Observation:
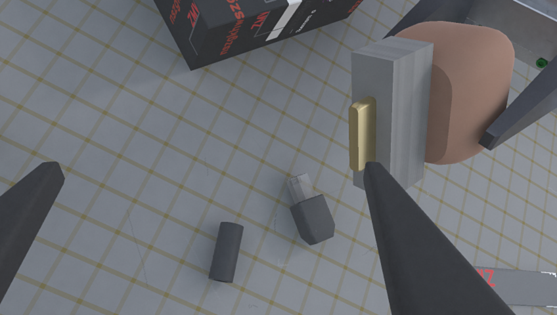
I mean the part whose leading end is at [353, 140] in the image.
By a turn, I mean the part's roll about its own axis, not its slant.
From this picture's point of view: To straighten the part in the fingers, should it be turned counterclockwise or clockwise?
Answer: clockwise

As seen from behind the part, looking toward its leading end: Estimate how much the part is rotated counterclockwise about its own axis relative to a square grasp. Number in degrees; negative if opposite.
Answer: -21.8
